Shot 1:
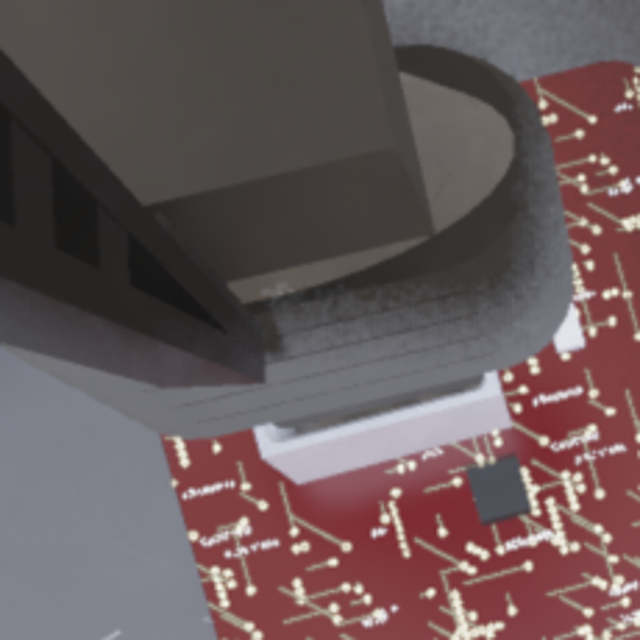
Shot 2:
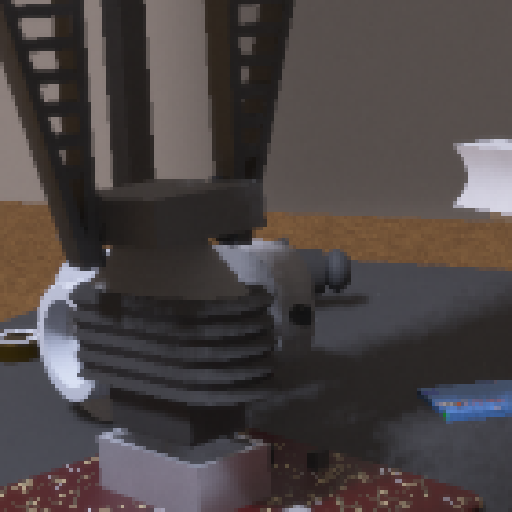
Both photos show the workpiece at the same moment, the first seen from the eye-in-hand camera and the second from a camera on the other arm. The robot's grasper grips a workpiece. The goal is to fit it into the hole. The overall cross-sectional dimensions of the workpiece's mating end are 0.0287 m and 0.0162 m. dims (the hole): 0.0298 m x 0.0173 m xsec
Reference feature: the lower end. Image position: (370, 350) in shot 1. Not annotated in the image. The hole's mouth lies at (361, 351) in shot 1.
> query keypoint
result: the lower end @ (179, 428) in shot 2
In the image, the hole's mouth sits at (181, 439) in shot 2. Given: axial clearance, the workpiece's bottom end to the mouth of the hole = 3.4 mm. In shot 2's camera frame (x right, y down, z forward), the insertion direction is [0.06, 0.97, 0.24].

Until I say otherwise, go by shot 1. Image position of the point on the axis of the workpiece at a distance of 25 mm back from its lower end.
(283, 243)
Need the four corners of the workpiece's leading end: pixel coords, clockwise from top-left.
(259, 318), (456, 272), (482, 383), (285, 429)
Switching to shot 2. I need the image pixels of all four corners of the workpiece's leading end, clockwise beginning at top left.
(115, 427), (168, 411), (245, 430), (191, 448)
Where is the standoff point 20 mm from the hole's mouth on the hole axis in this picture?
(176, 354)
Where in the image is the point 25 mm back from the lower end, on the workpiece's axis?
(168, 319)
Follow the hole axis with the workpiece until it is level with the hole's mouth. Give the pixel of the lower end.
(180, 443)
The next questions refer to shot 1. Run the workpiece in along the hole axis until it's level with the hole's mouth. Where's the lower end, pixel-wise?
(378, 362)
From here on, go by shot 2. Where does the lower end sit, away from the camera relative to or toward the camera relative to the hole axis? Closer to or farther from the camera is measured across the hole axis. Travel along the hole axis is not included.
Toward
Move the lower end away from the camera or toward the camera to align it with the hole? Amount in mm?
2.6 mm away
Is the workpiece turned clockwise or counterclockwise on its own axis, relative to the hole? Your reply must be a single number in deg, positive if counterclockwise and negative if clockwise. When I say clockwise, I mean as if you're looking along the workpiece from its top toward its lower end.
-3
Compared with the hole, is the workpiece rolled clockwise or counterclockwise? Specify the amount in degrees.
3 deg clockwise
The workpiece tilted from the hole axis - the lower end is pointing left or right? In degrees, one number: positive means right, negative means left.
2
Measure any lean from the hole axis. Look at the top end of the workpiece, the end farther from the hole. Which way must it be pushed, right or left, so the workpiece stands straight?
Right
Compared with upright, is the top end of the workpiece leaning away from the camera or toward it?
away
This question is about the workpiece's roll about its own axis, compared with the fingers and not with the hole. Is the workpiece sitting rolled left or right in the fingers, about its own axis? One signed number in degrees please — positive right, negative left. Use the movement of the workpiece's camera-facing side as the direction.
9
